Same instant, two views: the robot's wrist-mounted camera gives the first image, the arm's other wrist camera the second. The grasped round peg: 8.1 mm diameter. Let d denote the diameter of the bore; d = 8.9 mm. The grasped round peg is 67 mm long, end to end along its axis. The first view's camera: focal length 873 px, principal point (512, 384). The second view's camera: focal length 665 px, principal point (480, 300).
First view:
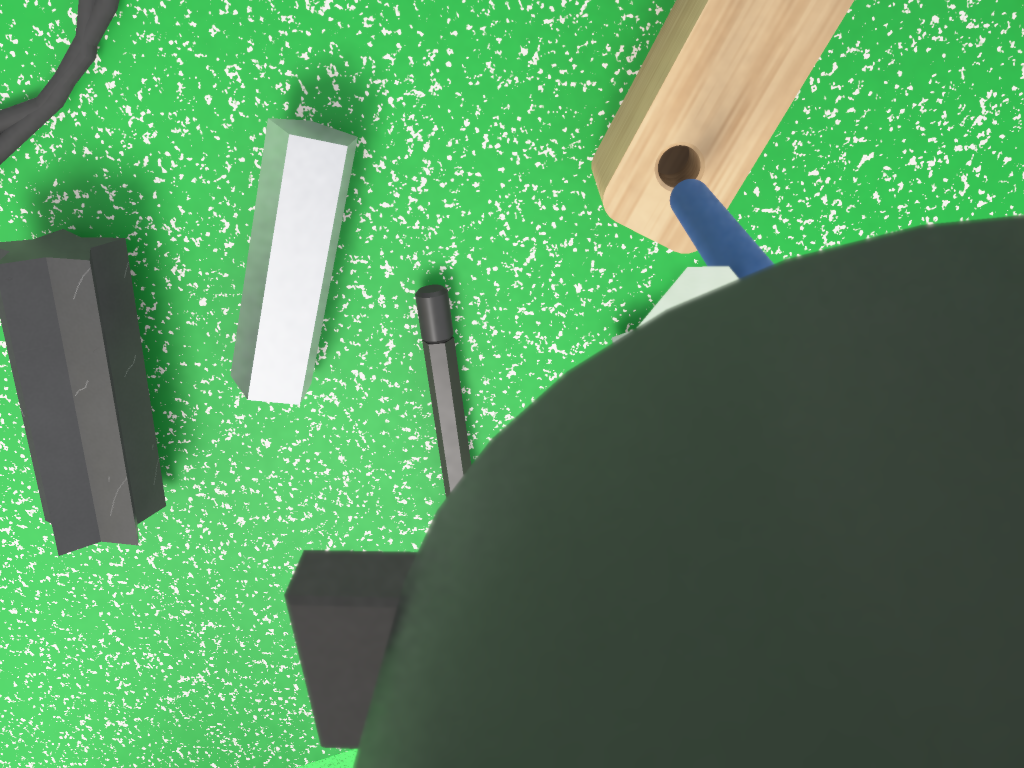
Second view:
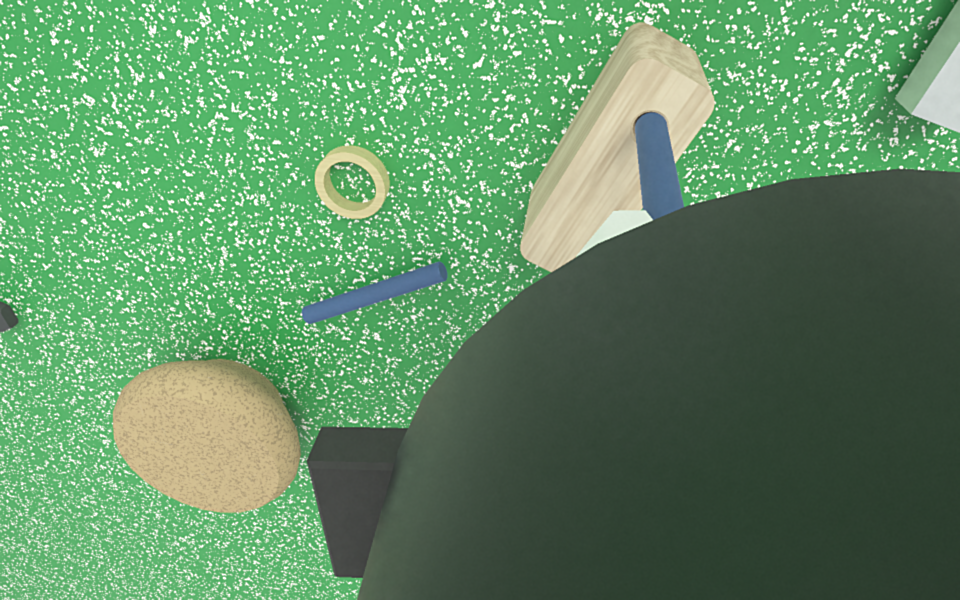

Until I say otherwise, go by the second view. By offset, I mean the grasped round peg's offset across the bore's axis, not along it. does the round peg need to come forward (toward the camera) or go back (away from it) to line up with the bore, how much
back, 4 mm
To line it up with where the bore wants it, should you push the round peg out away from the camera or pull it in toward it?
Push out
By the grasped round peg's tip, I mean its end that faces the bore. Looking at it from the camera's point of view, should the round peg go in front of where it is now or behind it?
behind
